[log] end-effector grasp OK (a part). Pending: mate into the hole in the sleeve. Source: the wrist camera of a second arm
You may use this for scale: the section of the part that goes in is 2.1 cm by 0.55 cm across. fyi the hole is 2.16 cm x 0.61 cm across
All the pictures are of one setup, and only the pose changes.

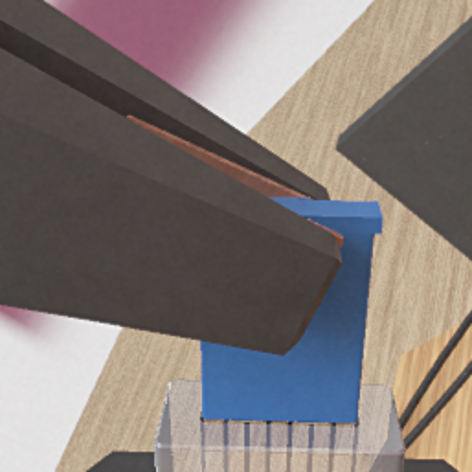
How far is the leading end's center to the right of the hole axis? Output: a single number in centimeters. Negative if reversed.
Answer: 0.00
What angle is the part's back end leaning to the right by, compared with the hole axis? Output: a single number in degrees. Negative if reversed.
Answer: 0
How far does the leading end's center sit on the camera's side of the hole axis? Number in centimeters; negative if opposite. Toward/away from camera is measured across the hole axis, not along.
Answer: 0.00
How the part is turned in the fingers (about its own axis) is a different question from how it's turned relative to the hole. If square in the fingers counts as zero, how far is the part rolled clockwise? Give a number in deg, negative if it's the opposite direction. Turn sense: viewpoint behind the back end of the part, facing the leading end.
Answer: 0
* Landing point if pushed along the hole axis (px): (279, 412)
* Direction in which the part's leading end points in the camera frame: [-0.01, 0.86, 0.51]

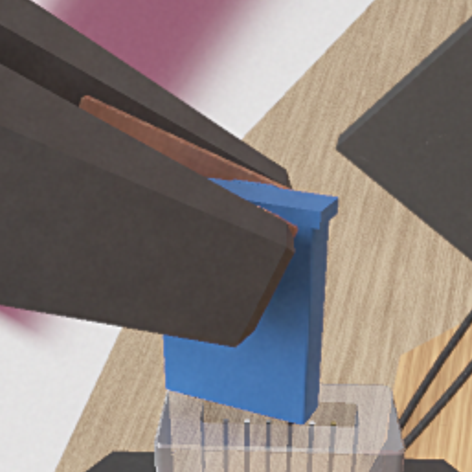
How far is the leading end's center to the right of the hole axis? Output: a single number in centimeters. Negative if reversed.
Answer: -0.54
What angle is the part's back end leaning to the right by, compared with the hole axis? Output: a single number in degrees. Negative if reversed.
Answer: 0
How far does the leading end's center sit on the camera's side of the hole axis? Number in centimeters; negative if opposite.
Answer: -0.03
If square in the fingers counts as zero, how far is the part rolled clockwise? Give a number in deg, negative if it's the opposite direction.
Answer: 23
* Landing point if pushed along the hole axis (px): (240, 410)
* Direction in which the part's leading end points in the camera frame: [-0.01, 0.86, 0.50]

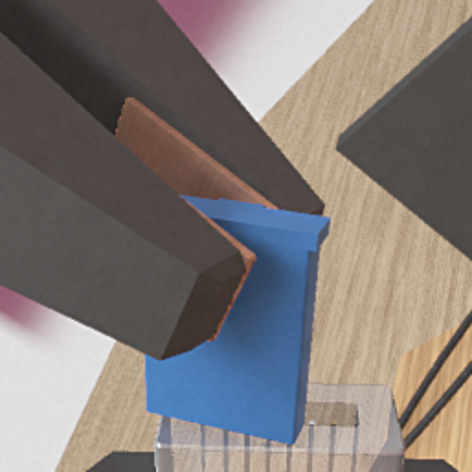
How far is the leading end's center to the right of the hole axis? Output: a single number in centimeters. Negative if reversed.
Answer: -0.75
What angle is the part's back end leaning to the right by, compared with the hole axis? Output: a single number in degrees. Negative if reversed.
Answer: 2
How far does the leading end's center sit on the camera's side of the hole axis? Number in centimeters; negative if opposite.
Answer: 0.25
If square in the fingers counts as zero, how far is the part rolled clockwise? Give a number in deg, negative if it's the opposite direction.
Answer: -14
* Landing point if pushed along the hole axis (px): (224, 421)
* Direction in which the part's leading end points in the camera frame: [-0.04, 0.86, 0.51]

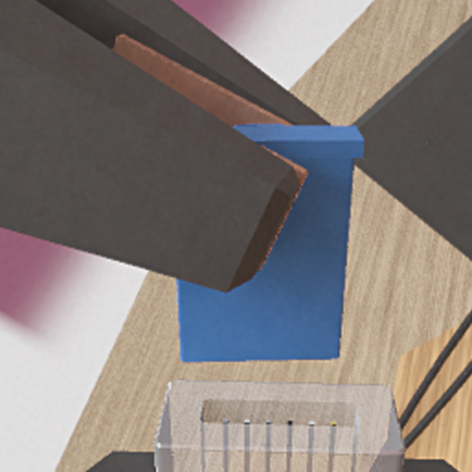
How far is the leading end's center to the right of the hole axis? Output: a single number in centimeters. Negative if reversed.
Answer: -0.30
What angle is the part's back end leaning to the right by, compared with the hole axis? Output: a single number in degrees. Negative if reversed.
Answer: 0
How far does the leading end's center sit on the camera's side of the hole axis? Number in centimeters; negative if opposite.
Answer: -0.15
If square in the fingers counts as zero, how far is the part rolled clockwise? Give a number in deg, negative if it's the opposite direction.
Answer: -19
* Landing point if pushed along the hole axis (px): (258, 406)
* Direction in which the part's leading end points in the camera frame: [-0.01, 0.84, 0.54]

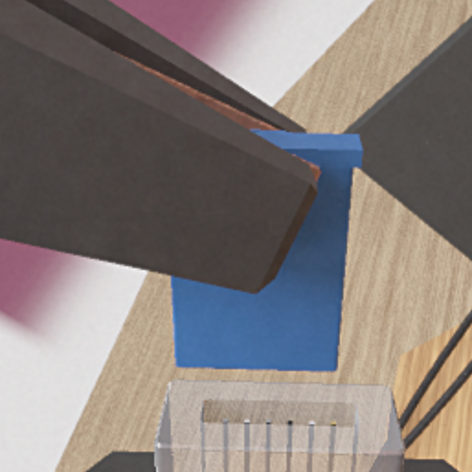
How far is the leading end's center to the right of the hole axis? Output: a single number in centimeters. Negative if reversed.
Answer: -0.33
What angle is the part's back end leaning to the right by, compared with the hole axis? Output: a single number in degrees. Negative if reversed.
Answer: 0
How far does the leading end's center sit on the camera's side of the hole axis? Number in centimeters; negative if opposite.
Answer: 0.06
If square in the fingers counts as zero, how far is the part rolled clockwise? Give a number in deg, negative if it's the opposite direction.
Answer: 0
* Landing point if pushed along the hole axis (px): (255, 414)
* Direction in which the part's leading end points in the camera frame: [-0.01, 0.84, 0.55]

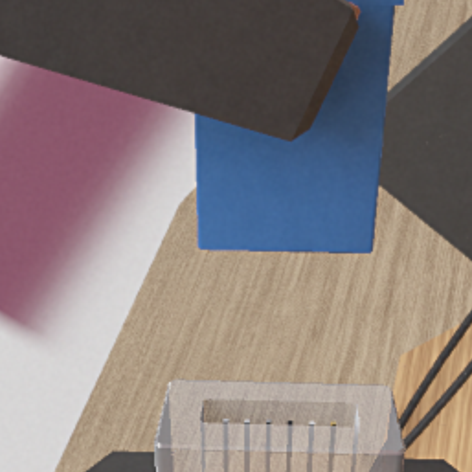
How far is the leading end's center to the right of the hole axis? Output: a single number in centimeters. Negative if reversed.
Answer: 0.00
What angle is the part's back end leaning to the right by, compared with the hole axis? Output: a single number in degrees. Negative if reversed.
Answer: 0
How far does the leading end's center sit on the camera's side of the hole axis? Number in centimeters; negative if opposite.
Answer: 0.00
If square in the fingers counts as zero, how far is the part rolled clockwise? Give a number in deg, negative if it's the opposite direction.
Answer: 0
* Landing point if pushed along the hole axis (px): (279, 412)
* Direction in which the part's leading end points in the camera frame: [-0.01, 0.86, 0.50]

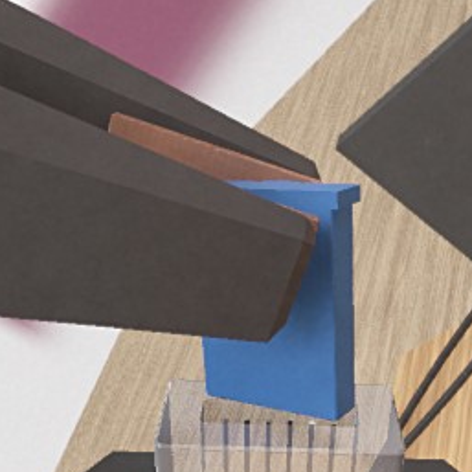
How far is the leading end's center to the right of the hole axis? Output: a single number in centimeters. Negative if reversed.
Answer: -0.02
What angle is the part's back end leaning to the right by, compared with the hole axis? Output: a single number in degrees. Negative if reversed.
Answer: -4
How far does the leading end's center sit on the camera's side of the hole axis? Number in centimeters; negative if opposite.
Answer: 0.01
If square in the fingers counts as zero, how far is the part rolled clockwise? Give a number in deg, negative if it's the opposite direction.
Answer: 27
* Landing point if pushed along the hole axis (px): (278, 412)
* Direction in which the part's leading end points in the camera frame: [0.05, 0.93, 0.36]

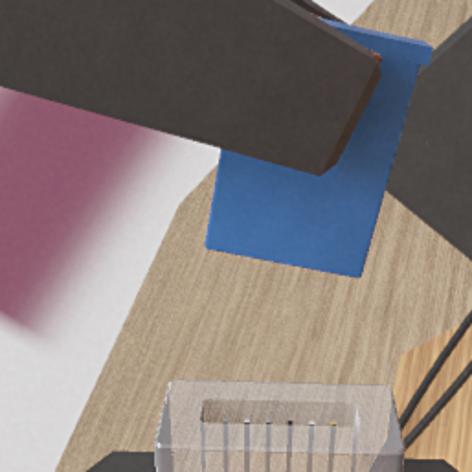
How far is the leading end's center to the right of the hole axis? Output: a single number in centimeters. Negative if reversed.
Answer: -0.02
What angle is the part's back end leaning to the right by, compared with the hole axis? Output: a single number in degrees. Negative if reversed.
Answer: 10
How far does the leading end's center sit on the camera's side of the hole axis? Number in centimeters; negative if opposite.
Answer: -0.72
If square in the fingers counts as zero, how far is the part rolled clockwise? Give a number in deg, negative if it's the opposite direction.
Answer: 0
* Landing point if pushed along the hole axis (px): (279, 385)
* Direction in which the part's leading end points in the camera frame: [-0.19, 0.85, 0.49]
